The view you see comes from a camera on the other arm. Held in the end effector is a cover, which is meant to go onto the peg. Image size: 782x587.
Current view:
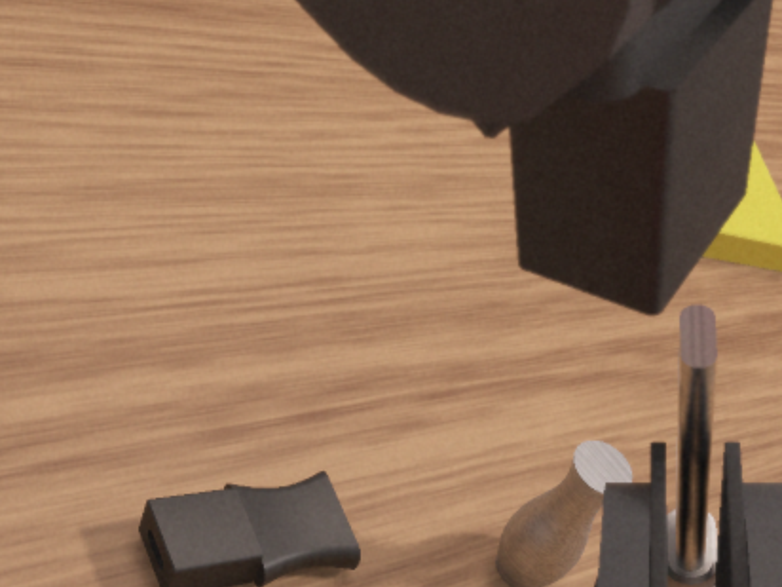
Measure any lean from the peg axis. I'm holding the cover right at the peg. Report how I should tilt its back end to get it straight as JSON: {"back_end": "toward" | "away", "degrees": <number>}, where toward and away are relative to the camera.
{"back_end": "away", "degrees": 2}
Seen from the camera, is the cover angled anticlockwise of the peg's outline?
No
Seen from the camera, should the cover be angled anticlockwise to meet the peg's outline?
Yes
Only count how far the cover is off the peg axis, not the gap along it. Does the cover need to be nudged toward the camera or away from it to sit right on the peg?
Away from it
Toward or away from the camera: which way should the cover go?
Away from the camera
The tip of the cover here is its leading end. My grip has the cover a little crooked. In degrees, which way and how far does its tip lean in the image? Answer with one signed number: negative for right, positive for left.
3°
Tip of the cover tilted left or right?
Left
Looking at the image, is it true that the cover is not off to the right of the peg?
Yes
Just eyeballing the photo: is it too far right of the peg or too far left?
It's too far left.
